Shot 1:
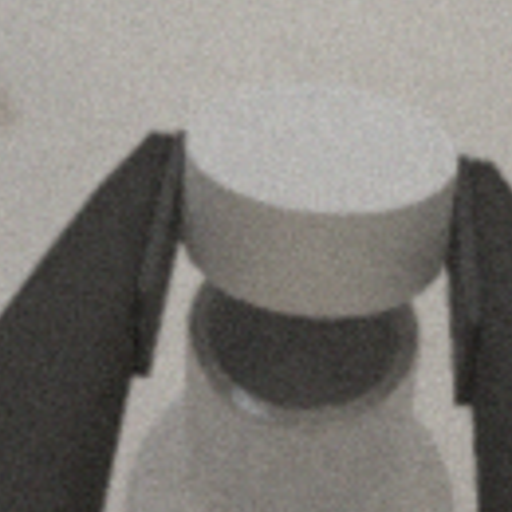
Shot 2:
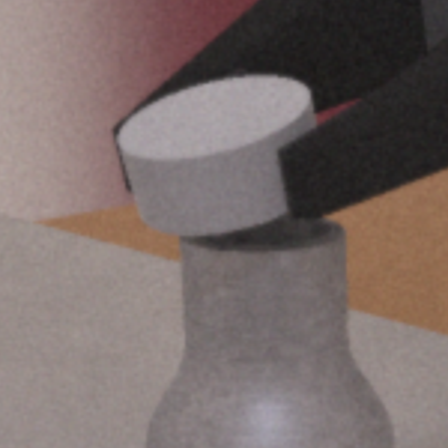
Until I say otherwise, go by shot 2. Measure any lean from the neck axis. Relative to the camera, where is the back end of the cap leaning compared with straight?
Toward the camera
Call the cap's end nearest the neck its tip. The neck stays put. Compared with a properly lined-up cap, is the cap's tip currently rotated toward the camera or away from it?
The tip is rotated 12° away from the camera.
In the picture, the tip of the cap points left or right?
right
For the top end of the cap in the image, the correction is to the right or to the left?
right
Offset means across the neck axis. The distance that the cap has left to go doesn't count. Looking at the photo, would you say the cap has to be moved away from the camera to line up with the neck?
Yes
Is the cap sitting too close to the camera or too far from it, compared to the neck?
Too close
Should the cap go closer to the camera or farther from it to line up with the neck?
Farther
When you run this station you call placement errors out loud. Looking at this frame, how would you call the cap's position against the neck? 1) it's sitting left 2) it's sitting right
1
